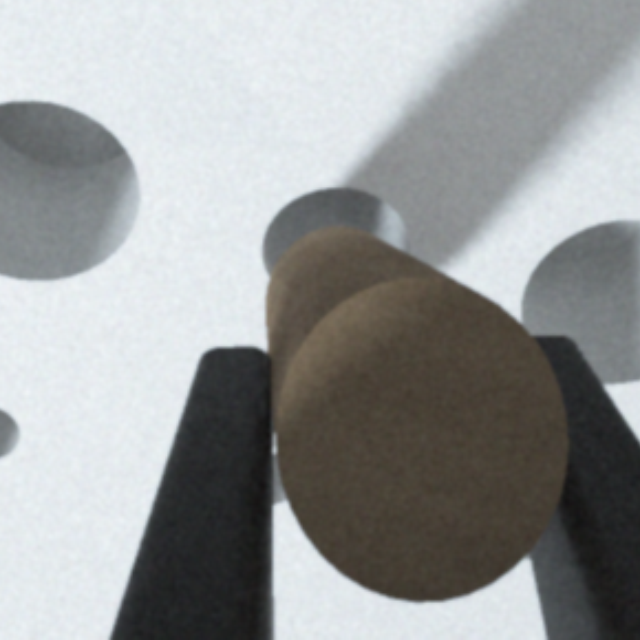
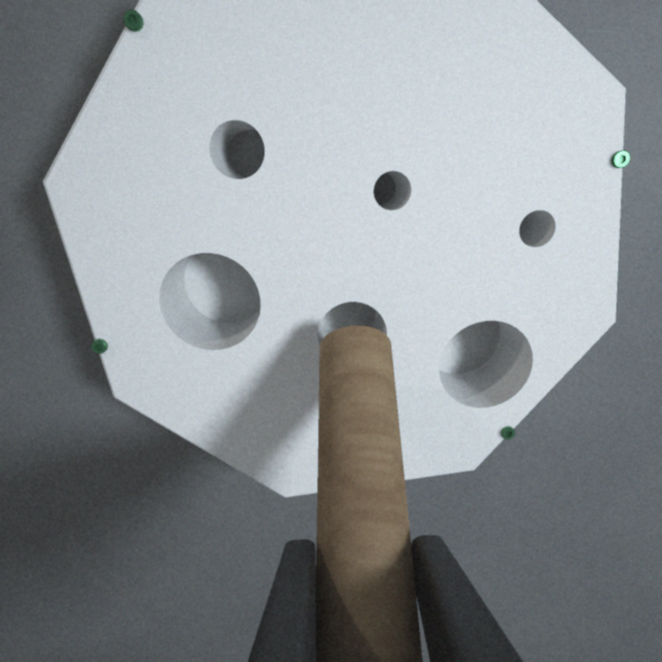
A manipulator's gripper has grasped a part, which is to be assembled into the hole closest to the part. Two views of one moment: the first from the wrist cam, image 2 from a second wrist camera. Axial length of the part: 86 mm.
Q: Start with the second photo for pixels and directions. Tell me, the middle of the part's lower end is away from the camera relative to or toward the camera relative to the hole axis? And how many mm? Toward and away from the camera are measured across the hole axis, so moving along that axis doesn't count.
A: 0.1 mm toward
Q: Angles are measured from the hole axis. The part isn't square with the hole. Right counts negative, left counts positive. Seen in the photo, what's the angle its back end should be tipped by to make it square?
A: -8.6°
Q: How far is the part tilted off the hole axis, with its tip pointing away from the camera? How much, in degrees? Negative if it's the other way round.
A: -33.3
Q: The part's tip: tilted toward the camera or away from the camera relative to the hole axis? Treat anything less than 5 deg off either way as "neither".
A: Toward
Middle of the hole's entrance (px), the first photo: [335, 250]
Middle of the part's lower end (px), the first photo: [339, 306]
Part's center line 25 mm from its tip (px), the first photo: [354, 328]
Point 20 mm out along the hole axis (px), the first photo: [342, 340]
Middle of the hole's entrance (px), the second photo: [352, 335]
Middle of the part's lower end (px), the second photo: [355, 347]
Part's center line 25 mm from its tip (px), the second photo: [358, 419]
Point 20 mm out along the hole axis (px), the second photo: [357, 356]
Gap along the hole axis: 12.7 mm
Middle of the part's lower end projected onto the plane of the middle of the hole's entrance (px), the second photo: [352, 335]
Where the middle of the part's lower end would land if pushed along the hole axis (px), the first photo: [335, 250]
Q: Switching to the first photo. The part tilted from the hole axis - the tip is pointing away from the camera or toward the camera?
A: Away
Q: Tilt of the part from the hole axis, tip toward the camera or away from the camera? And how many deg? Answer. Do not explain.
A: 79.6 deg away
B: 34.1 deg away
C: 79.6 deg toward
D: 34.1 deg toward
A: B
